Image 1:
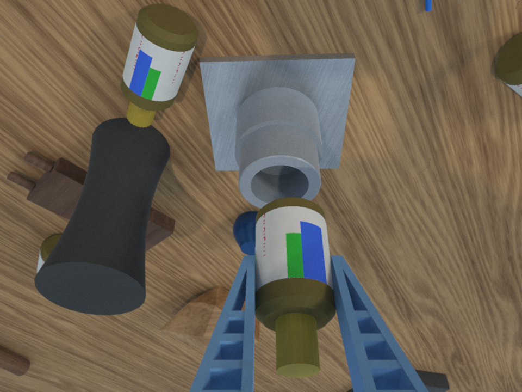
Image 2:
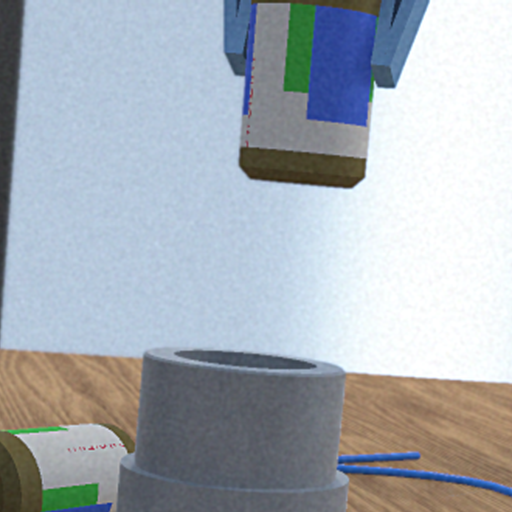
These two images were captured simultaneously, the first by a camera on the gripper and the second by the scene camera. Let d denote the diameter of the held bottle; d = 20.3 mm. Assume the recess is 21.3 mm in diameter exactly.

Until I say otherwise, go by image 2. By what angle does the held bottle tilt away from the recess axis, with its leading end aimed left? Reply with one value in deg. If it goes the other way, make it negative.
0
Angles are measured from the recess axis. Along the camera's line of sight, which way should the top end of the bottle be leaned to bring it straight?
Away from the camera
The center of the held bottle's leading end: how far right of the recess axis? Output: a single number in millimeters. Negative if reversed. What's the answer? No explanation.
5.9
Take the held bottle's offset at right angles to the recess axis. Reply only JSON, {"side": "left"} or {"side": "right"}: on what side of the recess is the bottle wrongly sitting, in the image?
{"side": "right"}
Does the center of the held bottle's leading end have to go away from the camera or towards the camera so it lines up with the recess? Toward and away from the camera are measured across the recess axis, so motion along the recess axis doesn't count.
Towards
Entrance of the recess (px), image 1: (279, 185)
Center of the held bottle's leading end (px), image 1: (290, 214)
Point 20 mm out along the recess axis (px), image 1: (281, 230)
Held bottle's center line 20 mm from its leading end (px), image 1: (293, 274)
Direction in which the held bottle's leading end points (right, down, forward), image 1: [0.00, -0.77, 0.63]
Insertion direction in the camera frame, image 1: [0.00, -0.75, 0.66]
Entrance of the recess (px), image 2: (245, 359)
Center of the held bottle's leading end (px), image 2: (300, 184)
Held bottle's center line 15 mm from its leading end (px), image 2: (309, 88)
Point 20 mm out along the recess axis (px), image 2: (258, 224)
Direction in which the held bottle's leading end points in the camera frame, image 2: [-0.09, 0.99, 0.13]
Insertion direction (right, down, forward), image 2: [-0.10, 0.99, 0.10]
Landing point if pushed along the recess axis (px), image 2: (284, 353)
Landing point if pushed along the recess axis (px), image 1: (286, 151)
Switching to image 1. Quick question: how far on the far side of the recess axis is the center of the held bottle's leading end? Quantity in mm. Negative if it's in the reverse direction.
-17.0
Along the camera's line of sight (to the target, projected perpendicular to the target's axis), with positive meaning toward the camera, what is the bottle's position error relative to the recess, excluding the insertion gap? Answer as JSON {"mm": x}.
{"mm": 17.0}
